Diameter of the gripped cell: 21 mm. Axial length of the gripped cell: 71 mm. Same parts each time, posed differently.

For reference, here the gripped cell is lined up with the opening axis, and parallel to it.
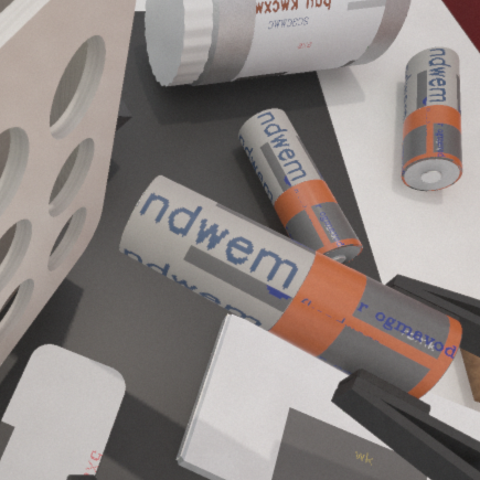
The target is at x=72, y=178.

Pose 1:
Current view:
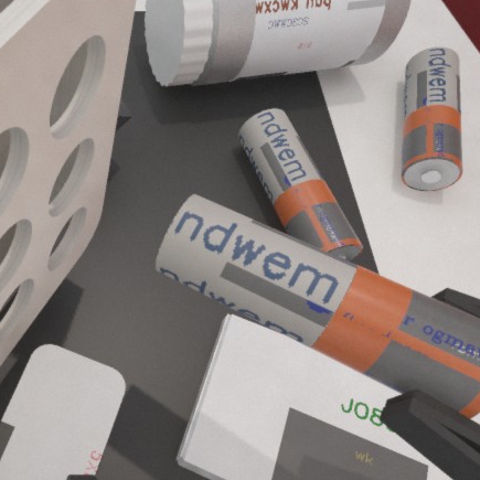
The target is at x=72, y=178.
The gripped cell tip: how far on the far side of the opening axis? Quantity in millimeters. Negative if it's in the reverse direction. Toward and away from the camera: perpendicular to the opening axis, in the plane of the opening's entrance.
4.2

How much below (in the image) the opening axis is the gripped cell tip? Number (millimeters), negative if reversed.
0.2

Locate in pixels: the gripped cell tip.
x=174, y=232

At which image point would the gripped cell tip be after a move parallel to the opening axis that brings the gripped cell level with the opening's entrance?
x=75, y=181

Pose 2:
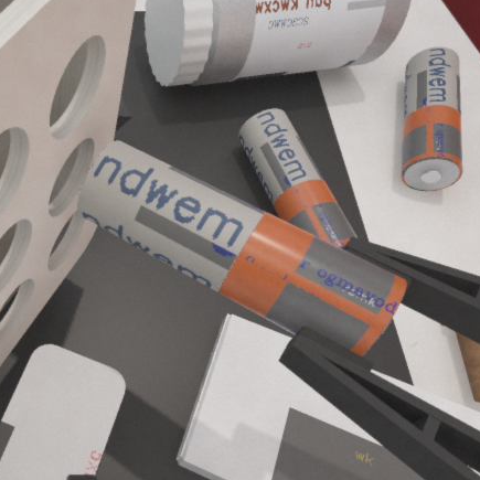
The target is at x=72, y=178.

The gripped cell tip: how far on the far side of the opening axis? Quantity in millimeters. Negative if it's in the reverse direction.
0.5

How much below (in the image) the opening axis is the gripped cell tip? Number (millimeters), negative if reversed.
-3.1

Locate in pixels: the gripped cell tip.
x=99, y=178

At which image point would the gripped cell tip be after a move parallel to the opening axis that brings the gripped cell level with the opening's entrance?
x=78, y=167

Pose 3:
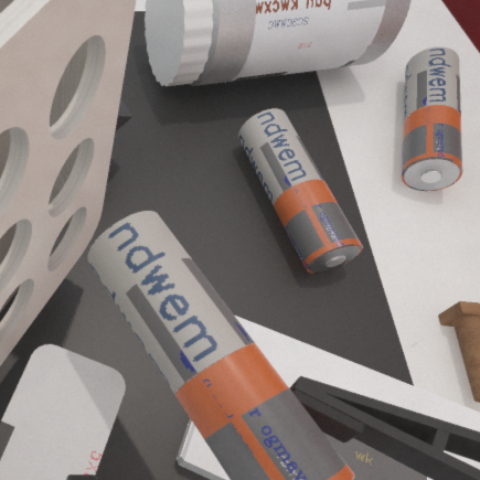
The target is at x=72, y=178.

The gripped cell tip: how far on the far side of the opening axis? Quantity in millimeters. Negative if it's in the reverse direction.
1.8

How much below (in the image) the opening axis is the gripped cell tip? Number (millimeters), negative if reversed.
7.4

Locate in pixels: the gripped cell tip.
x=122, y=238

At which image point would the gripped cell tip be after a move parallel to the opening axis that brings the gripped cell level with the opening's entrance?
x=60, y=204

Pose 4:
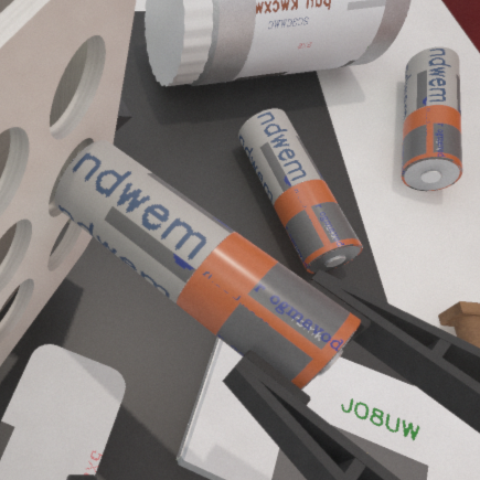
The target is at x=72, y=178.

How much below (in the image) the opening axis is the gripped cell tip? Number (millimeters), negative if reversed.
-1.9

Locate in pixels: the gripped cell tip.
x=82, y=175

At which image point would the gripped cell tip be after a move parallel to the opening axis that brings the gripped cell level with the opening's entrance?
x=75, y=171

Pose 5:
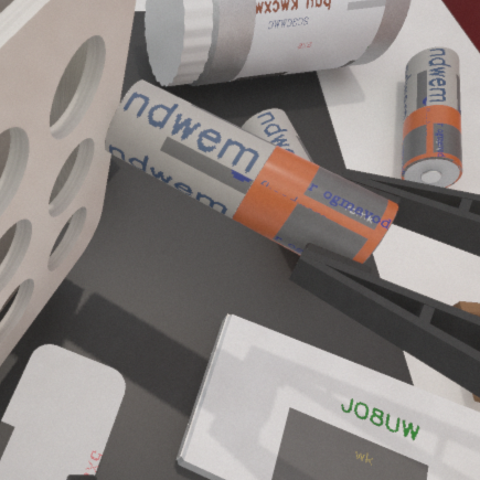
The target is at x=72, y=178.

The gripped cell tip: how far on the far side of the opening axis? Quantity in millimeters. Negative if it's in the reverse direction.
17.0

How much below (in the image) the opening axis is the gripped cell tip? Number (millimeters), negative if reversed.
-20.3

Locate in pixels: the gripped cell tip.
x=124, y=116

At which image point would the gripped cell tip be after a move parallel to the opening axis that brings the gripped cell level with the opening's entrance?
x=122, y=115

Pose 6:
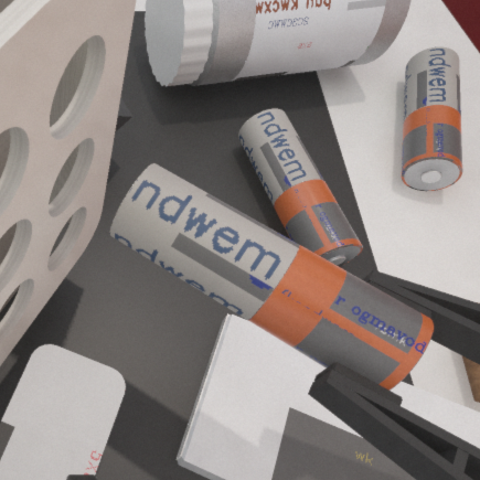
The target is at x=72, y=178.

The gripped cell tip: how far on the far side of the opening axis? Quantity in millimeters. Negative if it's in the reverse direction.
2.7

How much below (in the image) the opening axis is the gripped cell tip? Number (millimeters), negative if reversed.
-2.1

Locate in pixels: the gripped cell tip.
x=131, y=199

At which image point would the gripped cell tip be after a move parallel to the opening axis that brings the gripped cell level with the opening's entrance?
x=78, y=172

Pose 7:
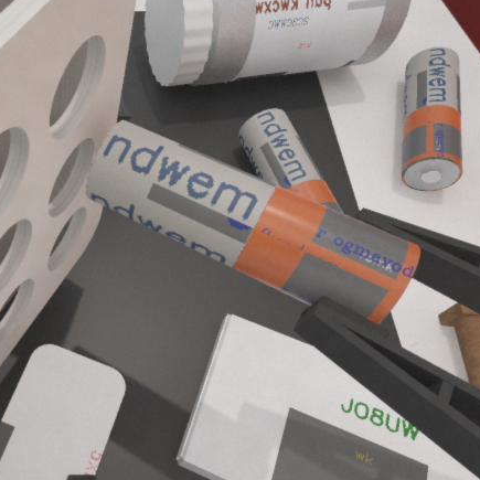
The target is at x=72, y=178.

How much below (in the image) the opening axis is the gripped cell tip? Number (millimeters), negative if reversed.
-7.9

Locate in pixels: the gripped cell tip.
x=105, y=160

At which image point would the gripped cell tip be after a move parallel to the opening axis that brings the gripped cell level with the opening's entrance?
x=86, y=150
